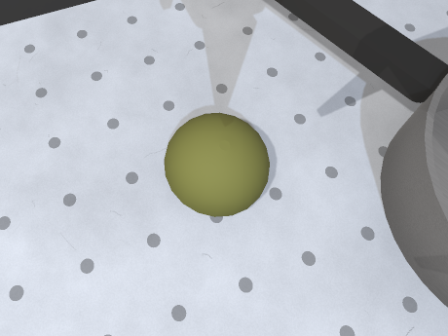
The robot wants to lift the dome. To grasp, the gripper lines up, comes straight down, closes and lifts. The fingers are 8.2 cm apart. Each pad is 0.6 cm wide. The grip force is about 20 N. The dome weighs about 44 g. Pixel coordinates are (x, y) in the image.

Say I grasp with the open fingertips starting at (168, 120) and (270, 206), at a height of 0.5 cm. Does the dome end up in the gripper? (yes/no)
yes
